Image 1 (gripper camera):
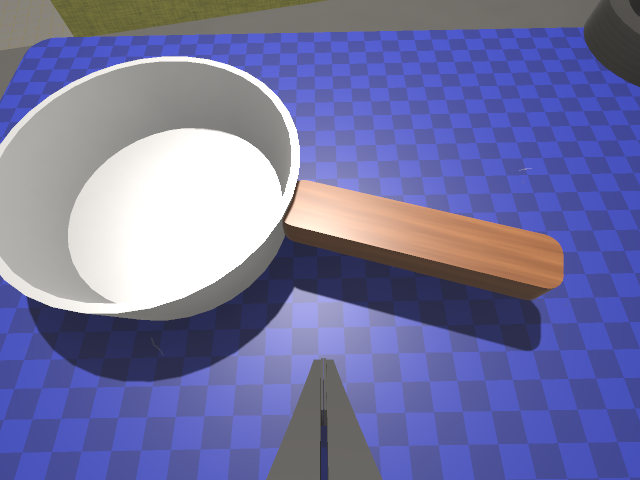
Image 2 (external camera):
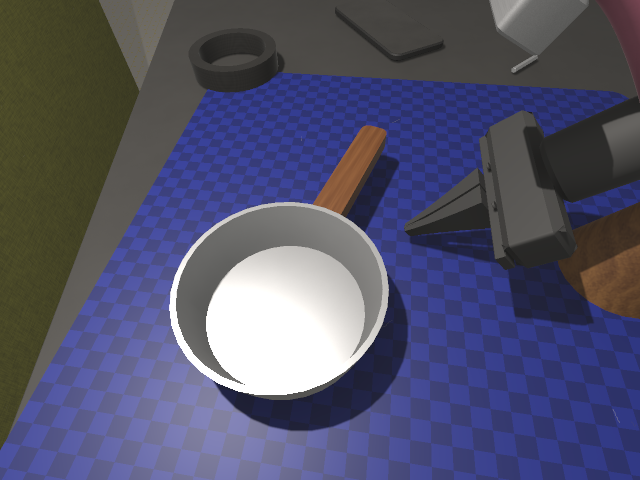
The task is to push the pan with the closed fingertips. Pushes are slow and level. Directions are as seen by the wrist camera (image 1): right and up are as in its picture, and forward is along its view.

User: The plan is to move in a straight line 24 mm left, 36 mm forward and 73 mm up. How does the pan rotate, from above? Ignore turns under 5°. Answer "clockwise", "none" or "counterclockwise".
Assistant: counterclockwise

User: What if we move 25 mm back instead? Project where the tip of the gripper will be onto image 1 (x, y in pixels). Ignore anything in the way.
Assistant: [323, 393]

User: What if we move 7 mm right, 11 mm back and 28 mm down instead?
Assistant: [344, 455]
